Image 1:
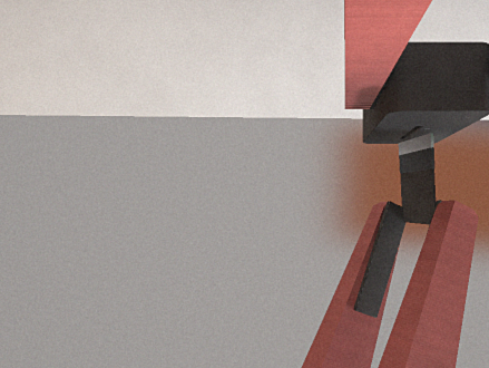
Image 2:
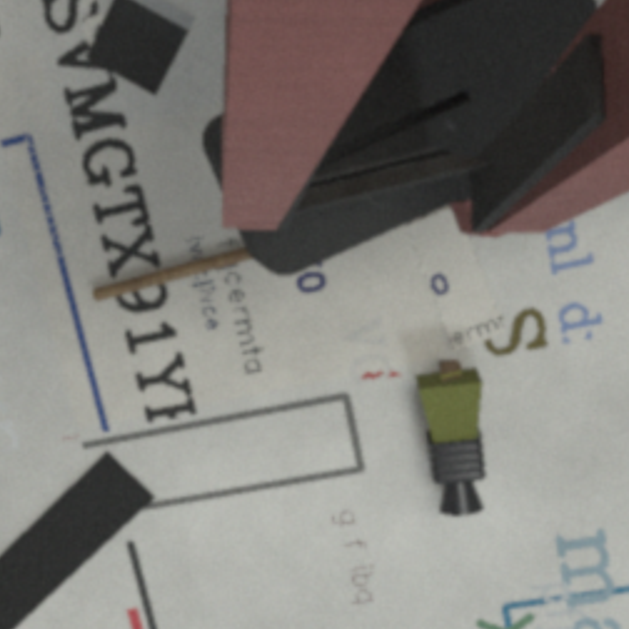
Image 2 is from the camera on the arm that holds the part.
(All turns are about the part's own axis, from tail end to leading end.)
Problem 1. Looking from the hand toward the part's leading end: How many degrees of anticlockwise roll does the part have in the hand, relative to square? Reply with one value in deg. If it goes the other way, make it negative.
15
